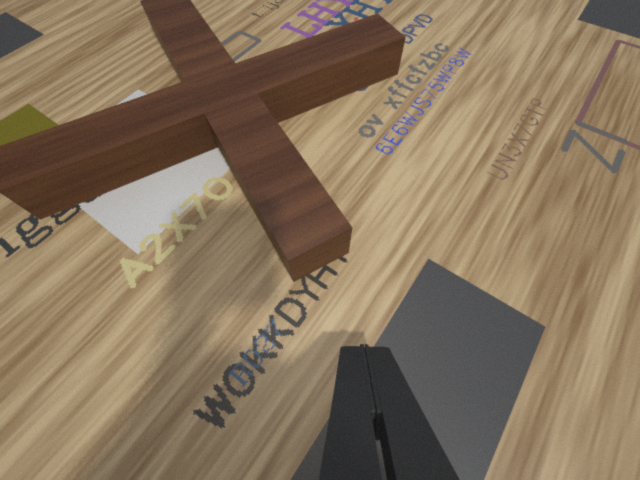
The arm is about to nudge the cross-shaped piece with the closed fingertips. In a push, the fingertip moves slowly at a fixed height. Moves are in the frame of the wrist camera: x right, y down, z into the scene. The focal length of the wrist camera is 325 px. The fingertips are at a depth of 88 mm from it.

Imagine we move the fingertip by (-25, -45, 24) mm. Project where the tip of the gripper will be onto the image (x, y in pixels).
(281, 201)

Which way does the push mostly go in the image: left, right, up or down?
up

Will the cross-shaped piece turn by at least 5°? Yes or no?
No
